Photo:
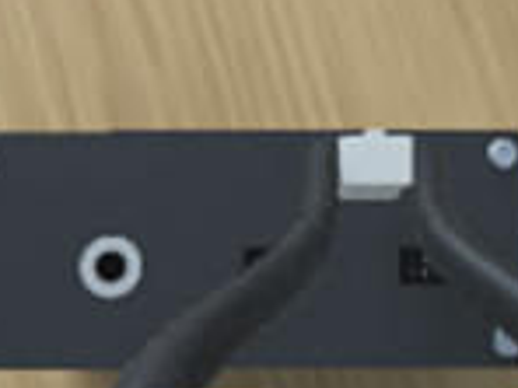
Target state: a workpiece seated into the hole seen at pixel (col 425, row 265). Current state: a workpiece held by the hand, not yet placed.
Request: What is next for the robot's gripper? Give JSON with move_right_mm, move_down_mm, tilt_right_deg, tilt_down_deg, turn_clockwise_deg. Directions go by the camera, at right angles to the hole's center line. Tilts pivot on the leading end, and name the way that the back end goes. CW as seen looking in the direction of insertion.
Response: {"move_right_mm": 12.2, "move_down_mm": 16.1, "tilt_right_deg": -2, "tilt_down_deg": 1, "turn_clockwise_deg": 1}
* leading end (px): (367, 180)
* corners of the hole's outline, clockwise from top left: (398, 246), (451, 246), (452, 284), (399, 284)
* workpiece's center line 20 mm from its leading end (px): (374, 164)
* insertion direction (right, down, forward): [0.00, 0.13, 0.99]
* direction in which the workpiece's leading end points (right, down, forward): [-0.03, 0.15, 0.99]
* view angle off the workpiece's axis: 8.9°
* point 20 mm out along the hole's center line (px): (435, 261)

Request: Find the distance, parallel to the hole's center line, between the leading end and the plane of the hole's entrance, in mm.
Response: Hard to tell from nearly end-on: about 7 to 28 mm. A look from the side would help.
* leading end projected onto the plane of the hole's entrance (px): (366, 187)
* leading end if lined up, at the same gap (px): (430, 263)
